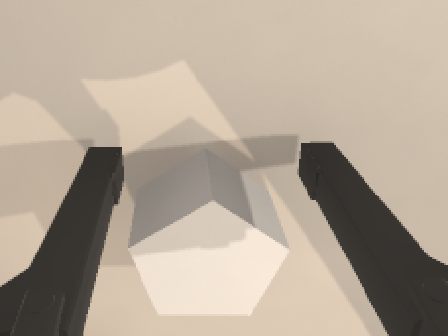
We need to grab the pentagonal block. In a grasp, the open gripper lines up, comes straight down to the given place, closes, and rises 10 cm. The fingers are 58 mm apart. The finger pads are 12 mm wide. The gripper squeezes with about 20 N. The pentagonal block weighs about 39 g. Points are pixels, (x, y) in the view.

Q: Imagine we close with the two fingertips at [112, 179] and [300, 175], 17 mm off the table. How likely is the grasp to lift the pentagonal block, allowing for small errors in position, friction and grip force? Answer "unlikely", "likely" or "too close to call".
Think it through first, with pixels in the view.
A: Way in: clear.
The fingers overlap it by 12 mm from their tips.
They meet a corner or a slope.
That's too steep for friction to hold.
Answer: unlikely
